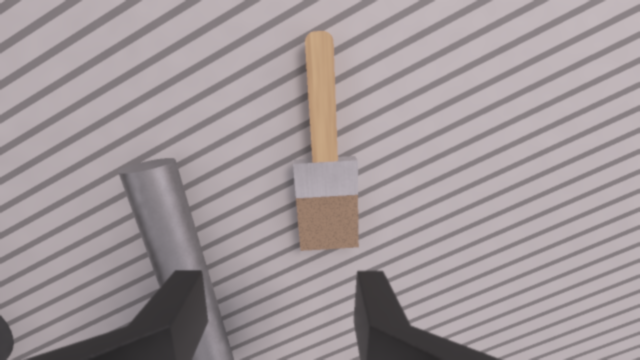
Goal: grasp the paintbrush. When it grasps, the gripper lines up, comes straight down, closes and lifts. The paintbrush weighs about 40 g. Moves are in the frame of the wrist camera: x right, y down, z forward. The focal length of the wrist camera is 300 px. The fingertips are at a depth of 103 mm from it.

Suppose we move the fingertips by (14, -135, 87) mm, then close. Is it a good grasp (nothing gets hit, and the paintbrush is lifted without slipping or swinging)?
Yes.
